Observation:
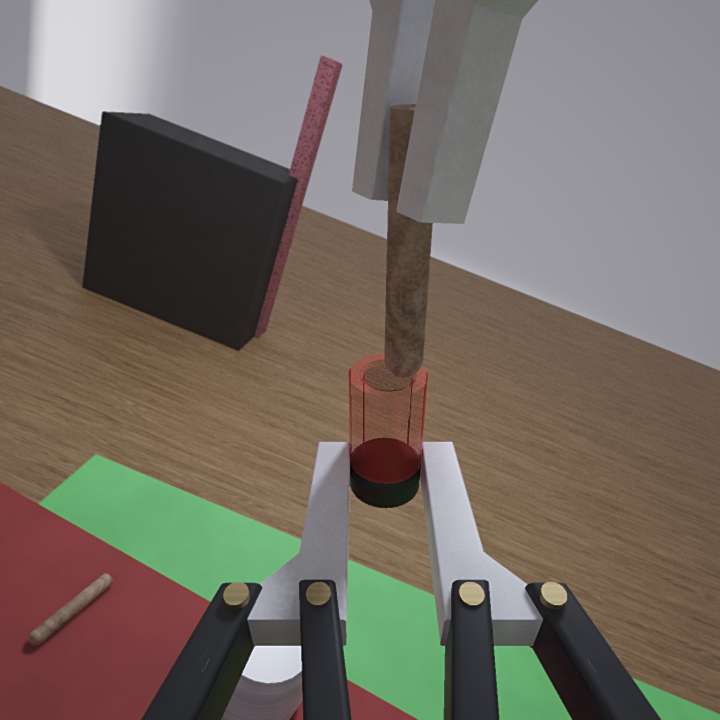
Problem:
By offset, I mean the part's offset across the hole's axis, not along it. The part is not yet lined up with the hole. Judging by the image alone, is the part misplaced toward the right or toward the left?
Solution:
Toward the right
